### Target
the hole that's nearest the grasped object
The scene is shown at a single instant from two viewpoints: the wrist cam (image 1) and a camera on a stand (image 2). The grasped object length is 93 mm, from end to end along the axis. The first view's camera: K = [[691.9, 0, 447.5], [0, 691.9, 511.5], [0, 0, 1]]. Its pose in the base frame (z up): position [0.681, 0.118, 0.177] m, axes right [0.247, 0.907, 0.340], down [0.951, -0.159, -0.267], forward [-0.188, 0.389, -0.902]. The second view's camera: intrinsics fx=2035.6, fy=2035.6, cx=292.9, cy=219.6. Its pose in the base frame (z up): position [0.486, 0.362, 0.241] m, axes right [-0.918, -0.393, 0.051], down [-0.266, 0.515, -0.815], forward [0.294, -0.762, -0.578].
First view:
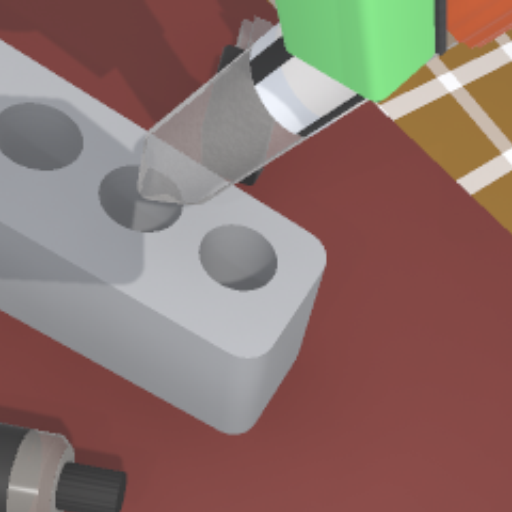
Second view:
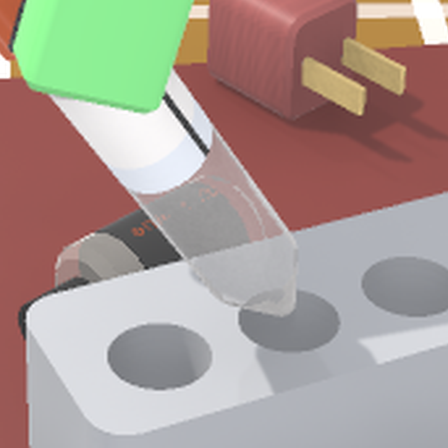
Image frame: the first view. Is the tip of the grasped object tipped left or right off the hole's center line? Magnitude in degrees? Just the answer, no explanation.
left, 29.5°
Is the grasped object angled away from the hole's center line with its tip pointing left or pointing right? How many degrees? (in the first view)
left, 29.5°
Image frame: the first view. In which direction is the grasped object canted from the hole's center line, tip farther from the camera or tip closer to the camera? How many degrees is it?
farther, 13.1°
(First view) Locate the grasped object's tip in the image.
(146, 190)
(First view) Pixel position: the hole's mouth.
(141, 198)
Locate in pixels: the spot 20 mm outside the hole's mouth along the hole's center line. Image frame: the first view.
(135, 124)
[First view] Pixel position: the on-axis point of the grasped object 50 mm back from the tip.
(304, 76)
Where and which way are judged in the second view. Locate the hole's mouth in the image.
(289, 320)
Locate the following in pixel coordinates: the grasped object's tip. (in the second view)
(284, 305)
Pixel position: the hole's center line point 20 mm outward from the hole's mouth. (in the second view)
(295, 216)
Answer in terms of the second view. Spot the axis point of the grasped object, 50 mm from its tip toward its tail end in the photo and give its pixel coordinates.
(150, 132)
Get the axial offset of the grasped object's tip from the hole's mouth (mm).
3.3 mm
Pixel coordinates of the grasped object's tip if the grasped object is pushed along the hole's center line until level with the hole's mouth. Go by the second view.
(283, 322)
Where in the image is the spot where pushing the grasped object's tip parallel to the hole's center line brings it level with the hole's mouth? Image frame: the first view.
(146, 201)
